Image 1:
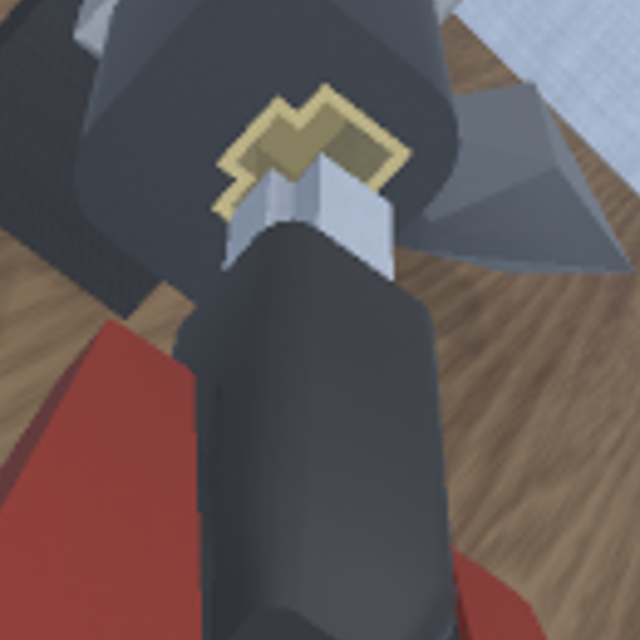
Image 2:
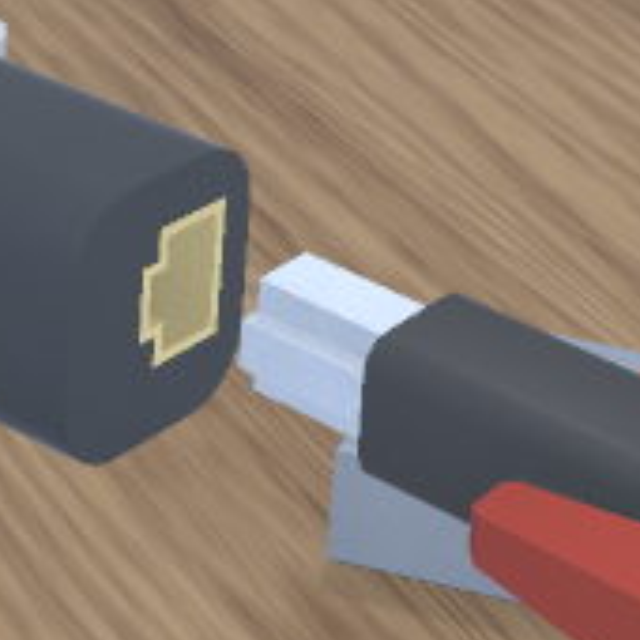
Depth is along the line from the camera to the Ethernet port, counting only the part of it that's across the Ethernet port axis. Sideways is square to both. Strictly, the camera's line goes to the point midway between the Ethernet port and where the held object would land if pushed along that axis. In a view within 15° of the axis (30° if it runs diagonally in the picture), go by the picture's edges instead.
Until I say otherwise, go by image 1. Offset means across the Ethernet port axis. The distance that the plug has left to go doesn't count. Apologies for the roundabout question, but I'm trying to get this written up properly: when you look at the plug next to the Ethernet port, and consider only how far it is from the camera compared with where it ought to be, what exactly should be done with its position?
Move it farther from the camera

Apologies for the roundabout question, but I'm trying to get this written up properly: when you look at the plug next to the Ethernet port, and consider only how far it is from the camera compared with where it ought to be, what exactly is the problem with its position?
It's too close to the camera

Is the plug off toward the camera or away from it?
toward

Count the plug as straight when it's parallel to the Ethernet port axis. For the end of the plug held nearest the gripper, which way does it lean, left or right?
left
